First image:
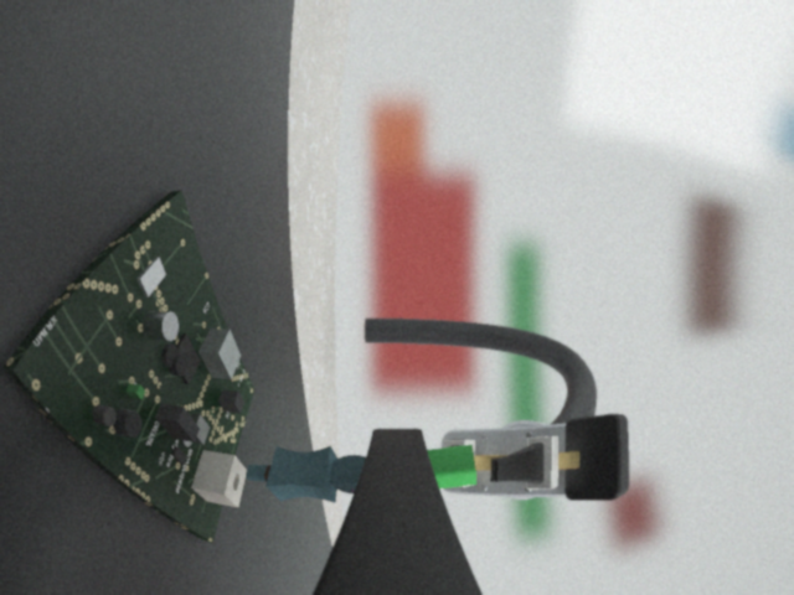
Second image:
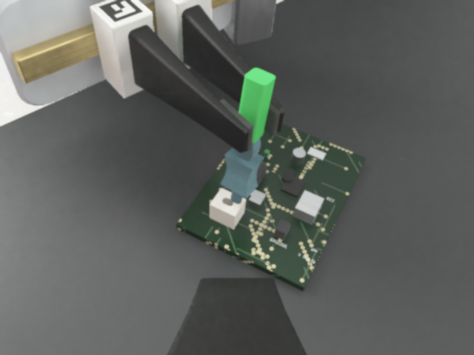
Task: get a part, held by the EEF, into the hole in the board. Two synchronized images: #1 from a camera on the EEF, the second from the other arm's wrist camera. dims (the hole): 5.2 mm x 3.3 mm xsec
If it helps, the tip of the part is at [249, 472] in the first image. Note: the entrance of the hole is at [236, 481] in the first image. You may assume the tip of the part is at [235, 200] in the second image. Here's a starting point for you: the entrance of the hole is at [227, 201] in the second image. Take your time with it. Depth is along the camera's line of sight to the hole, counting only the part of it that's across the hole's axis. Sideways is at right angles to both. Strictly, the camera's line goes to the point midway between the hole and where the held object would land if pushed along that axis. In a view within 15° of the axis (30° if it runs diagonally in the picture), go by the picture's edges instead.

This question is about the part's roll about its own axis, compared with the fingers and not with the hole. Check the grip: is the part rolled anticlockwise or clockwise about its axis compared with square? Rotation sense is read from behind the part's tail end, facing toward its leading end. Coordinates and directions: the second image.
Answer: Anticlockwise
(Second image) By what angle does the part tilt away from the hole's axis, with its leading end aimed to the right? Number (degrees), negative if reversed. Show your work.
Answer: Leading end at [235, 200]
50 mm back along its center line: [255, 100]
If it were straight, that would be at [244, 113]
The difference has a component of 10.7 px to the right
At about 2.97 px/mm, that's 10.7 / 2.97 = 3.6 mm
Its tail end leans asin(3.6 / 50) = 4° that way, so its leading end points to the left
Answer: -4
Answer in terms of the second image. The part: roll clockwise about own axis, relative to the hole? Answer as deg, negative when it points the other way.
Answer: +5
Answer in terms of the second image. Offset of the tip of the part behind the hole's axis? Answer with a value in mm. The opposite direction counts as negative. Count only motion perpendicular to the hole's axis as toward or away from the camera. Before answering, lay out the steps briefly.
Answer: The second image: leading end at [235, 200], hole at [227, 201]
The first image: leading end at [249, 472], hole at [236, 481]
Let g be the gap along the axis, d the offset away from the second image's camera, and s the offset to the right in the second image
s ≈ 3.2 mm
In the second image it looks 0.7 mm out along the axis: 0.58 g + 0.82 d - 0.01 s = 0.7
In the first image it looks 3.3 mm out along the axis: 0.91 g - 0.42 d - 0.03 s = 3.3
Solving: g = 3.1 mm, d = -1.3 mm
Answer: -1.3
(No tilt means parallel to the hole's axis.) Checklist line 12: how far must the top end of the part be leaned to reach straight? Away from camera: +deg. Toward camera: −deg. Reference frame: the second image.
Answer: -9°
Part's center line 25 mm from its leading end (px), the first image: [334, 474]
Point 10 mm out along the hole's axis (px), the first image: [270, 487]
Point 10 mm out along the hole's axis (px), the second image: [229, 187]
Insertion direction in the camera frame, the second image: [-0.06, 0.62, 0.79]
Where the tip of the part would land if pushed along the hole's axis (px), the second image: [235, 204]
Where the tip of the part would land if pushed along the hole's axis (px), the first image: [238, 470]
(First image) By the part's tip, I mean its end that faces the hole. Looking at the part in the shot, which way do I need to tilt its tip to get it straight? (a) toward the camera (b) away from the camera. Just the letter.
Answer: a
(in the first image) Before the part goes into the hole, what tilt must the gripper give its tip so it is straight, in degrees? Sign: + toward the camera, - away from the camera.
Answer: +9°
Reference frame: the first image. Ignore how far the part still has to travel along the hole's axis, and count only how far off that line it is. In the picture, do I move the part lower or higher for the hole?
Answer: Move it lower in the picture.
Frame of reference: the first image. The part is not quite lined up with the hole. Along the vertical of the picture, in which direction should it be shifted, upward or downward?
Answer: Downward
